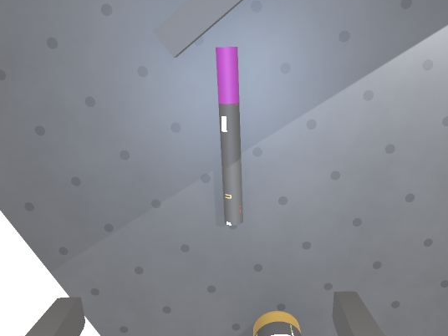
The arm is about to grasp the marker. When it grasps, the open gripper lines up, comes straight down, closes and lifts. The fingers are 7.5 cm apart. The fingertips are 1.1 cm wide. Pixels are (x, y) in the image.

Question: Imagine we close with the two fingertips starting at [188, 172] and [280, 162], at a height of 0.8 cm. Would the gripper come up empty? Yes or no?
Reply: No
